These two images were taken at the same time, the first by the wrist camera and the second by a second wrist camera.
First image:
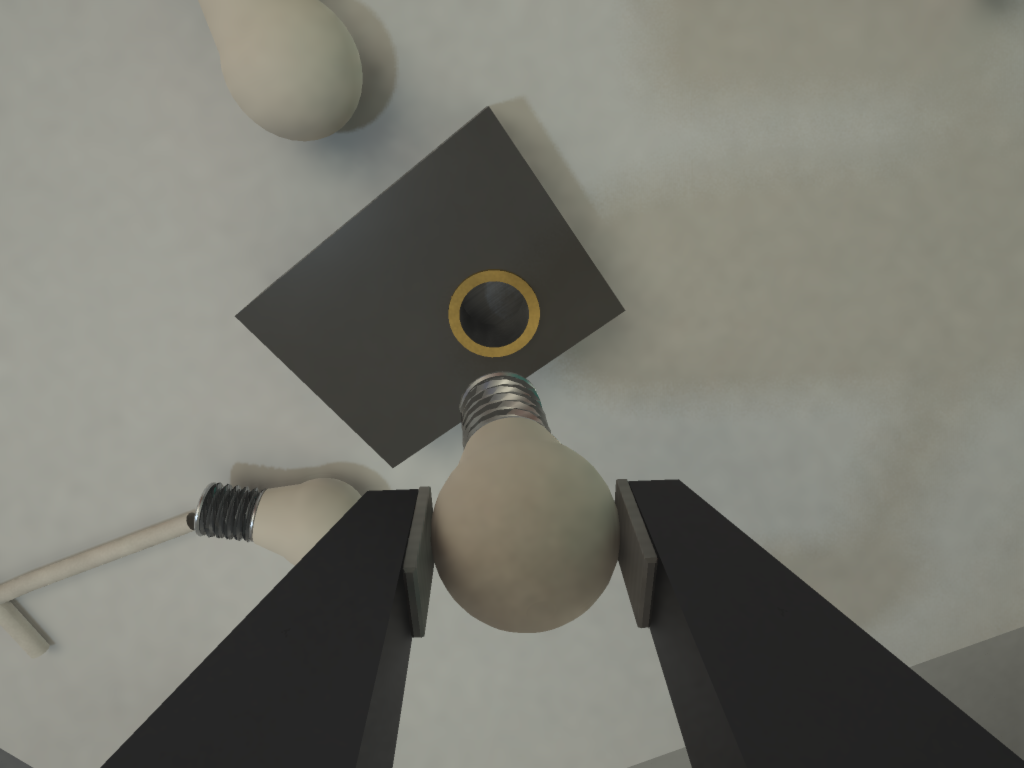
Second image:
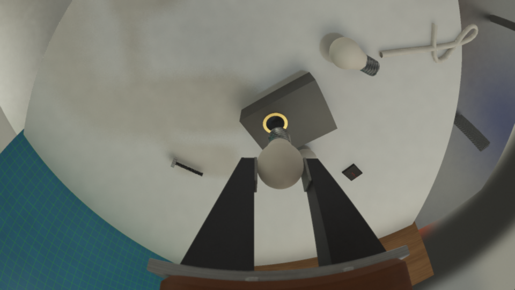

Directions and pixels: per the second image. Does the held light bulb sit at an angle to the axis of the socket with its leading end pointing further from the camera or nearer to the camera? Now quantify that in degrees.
6 degrees further

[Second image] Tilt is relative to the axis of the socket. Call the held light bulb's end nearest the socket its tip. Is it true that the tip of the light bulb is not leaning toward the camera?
Yes

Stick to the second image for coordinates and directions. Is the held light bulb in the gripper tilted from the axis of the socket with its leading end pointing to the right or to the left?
Right

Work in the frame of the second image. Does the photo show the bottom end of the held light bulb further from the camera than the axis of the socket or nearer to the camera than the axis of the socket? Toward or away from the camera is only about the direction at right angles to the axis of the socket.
Nearer

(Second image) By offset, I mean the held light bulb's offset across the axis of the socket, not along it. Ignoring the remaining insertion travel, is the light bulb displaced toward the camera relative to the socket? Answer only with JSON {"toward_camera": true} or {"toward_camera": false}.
{"toward_camera": true}
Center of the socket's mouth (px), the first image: (494, 315)
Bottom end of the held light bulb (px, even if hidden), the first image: (499, 403)
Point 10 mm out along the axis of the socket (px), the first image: (495, 329)
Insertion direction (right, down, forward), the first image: [-0.06, -0.45, 0.89]
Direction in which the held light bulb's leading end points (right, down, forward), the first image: [-0.13, -0.52, 0.84]
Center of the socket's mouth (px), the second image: (275, 123)
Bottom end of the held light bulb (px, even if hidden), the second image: (279, 136)
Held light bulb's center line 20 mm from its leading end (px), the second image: (279, 151)
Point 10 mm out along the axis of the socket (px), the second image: (276, 129)
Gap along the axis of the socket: 31.2 mm
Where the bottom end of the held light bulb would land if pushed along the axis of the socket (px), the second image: (276, 116)
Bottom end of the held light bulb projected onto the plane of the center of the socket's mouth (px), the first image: (494, 346)
